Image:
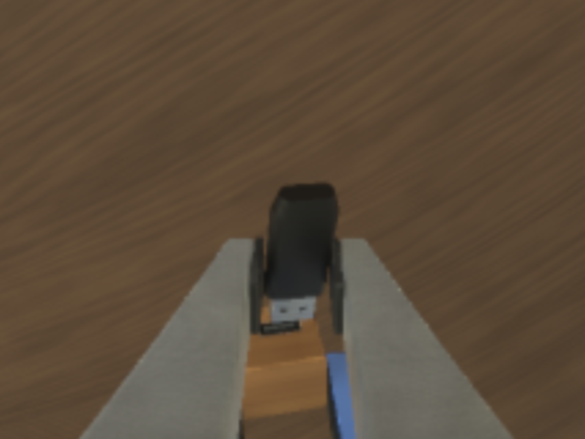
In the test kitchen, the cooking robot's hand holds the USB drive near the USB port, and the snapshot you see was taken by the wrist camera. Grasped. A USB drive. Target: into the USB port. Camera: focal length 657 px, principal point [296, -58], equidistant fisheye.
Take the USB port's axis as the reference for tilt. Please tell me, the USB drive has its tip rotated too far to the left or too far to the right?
Too far to the left.

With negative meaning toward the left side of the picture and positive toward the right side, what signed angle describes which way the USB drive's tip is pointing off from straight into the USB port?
-7°

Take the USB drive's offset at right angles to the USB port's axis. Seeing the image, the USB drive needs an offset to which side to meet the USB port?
The left

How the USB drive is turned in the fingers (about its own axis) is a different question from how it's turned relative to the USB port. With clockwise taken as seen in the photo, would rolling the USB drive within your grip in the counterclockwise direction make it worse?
Yes

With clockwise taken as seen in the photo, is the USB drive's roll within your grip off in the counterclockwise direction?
Yes

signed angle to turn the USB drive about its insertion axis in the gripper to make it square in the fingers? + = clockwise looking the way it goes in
+11°

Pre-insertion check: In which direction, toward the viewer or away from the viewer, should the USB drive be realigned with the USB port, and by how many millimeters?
Away from the viewer, 7.4 mm

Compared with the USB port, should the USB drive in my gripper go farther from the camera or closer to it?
It should go farther from the camera.

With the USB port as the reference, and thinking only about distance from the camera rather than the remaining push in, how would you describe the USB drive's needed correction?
Further from the camera
